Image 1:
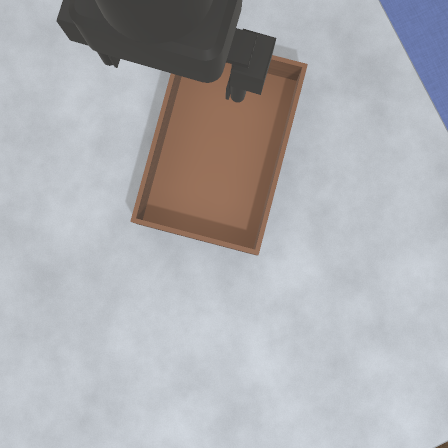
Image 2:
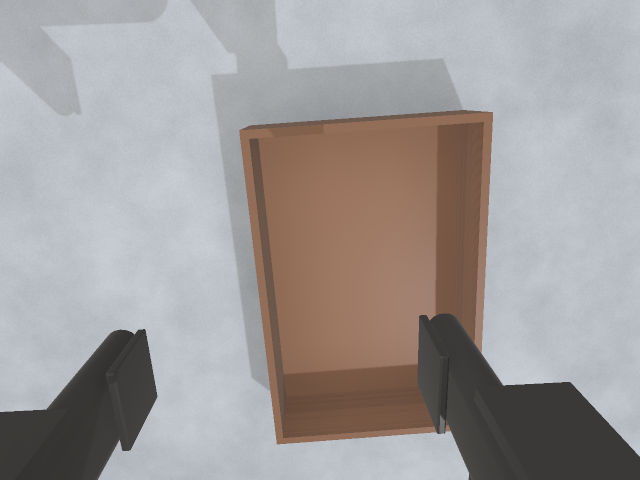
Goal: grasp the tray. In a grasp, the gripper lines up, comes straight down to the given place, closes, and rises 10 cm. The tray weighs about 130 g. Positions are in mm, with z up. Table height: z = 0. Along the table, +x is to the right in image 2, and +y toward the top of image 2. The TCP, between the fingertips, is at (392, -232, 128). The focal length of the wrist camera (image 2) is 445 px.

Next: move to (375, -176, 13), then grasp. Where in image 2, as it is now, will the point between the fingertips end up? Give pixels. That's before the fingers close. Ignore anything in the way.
(259, 134)

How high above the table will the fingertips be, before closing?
13 mm

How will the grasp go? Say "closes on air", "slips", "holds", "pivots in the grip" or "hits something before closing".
hits something before closing

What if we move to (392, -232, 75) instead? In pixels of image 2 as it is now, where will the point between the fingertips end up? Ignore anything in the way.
(291, 285)

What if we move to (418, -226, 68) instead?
(354, 264)

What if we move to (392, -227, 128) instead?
(285, 342)
